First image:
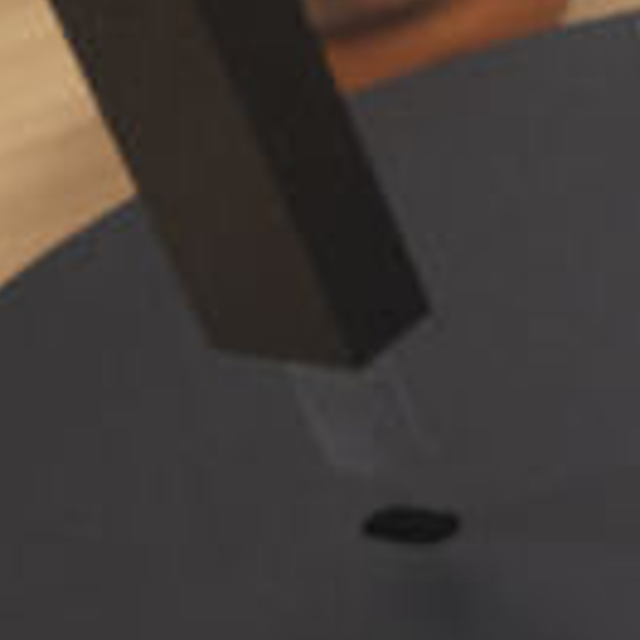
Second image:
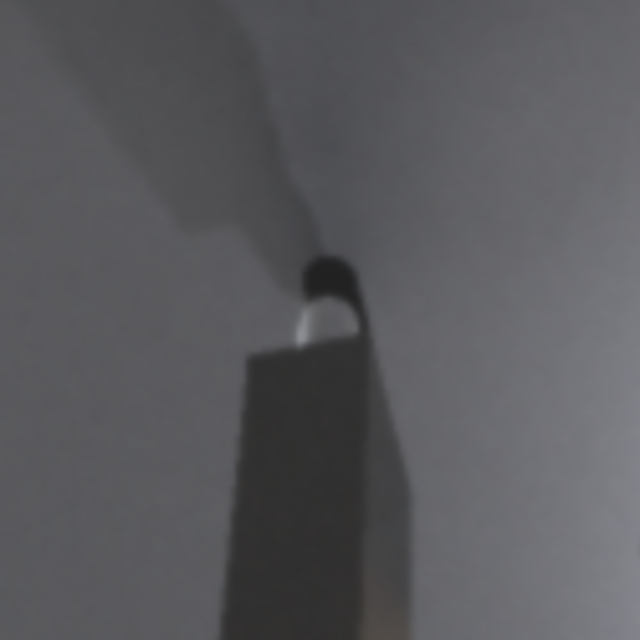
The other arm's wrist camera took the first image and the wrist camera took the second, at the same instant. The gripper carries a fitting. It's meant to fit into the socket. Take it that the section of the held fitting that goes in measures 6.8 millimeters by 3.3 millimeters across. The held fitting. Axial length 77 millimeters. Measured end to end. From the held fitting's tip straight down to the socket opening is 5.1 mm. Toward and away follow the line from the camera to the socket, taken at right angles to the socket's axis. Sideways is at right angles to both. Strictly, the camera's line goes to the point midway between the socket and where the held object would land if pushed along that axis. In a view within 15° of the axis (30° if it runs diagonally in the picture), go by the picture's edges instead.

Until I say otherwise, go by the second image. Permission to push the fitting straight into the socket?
Yes. It's lined up and straight, so guide it straight in.
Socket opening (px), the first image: [411, 525]
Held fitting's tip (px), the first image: [381, 462]
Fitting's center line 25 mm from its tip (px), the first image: [220, 100]
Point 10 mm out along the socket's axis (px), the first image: [352, 397]
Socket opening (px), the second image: [336, 305]
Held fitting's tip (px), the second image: [335, 345]
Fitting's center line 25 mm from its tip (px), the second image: [323, 580]
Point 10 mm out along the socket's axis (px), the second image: [334, 384]
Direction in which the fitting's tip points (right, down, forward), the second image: [0.01, -0.37, 0.93]
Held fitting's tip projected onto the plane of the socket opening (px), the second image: [336, 306]
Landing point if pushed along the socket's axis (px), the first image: [410, 525]
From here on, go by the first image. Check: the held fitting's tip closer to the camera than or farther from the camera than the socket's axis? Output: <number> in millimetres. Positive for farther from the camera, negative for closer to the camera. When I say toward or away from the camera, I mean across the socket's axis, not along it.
0
